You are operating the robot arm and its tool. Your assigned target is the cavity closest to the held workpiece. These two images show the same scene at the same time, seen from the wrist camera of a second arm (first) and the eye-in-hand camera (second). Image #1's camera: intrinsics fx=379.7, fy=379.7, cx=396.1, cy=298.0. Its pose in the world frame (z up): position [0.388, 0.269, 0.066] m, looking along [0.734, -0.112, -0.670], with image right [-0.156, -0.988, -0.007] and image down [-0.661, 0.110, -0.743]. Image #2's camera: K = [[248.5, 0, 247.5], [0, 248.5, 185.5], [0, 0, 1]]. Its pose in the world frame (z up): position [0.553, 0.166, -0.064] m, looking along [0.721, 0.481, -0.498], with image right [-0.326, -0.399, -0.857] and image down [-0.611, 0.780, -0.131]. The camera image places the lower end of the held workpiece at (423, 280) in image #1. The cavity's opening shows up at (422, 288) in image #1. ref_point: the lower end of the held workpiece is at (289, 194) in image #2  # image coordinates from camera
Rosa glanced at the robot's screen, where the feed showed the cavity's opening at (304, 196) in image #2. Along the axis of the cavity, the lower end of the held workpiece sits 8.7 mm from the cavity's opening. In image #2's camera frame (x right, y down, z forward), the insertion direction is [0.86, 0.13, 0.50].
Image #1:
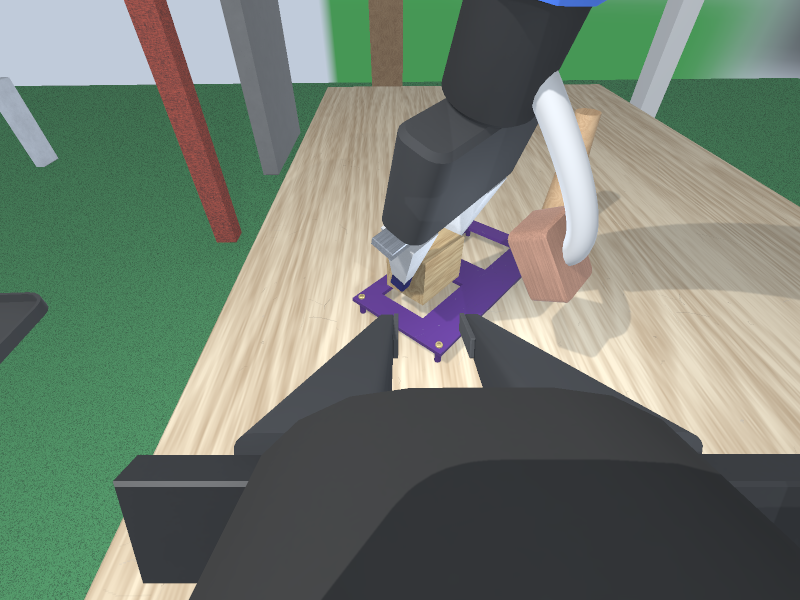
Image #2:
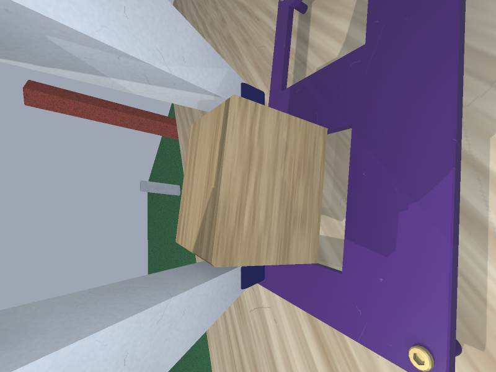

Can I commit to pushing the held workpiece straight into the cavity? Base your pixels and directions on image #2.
Yes. It's lined up and straight, so guide it straight in.
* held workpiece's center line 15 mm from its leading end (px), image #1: (424, 266)
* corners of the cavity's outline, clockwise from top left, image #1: (381, 293), (422, 263), (462, 284), (422, 318)
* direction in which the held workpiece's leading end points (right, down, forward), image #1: [-0.01, 0.74, 0.68]
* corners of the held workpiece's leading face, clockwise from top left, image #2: (269, 146), (327, 131), (317, 260), (260, 242)
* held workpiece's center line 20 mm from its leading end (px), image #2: (248, 187)
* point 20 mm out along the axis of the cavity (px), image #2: (266, 190)
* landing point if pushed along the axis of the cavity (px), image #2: (305, 196)
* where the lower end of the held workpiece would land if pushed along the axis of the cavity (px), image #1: (422, 289)
